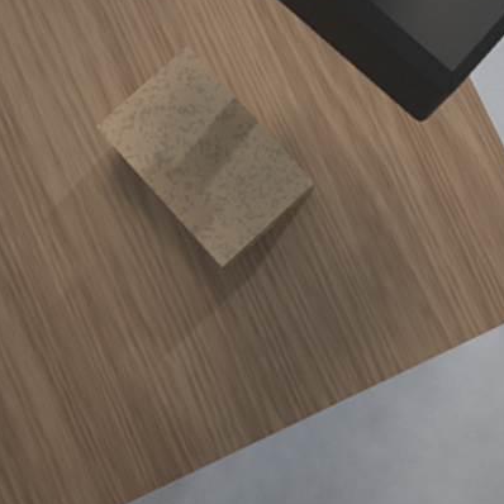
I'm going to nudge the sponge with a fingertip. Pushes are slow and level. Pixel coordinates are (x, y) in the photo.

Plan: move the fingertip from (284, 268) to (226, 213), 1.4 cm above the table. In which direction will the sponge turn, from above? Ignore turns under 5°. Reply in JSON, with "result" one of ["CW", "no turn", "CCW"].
{"result": "CW"}
